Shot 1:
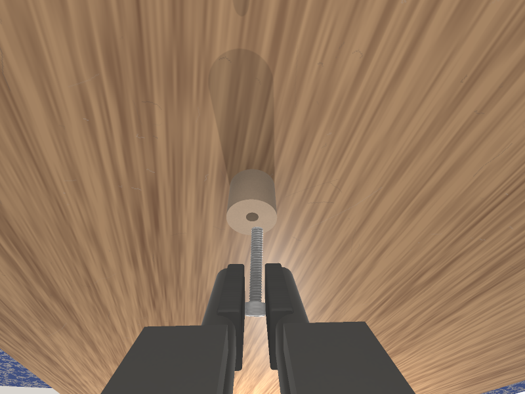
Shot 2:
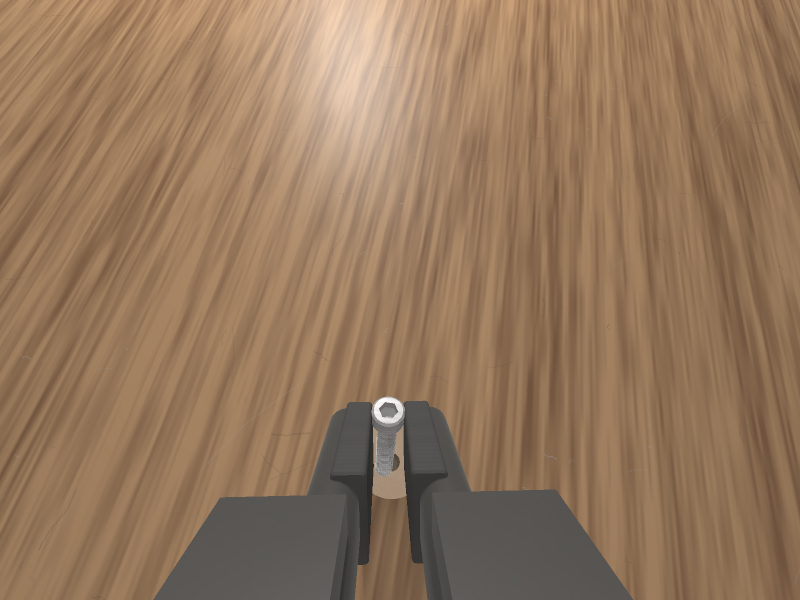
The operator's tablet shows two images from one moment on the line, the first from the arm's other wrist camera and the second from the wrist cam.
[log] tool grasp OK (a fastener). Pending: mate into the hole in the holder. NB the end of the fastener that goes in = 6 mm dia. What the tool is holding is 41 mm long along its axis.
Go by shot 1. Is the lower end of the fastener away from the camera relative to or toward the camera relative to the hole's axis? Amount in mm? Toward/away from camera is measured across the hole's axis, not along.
3 mm toward
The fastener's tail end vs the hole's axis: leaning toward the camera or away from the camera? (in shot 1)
Away
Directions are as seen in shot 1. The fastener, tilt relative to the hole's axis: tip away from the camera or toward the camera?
Toward
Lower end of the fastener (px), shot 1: x=257, y=228
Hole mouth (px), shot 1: x=252, y=217
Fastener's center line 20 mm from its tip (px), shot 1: x=256, y=268
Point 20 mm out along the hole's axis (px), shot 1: x=251, y=246
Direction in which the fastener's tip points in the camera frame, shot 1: [0.02, -0.89, 0.46]
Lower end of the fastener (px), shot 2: x=383, y=468
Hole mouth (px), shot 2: x=390, y=462
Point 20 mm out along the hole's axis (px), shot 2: x=392, y=459
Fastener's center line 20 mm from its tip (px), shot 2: x=385, y=443
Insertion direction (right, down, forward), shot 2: [-0.03, 0.39, 0.92]
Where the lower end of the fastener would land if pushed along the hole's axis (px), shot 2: x=383, y=469
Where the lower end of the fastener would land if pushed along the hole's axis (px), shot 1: x=257, y=213
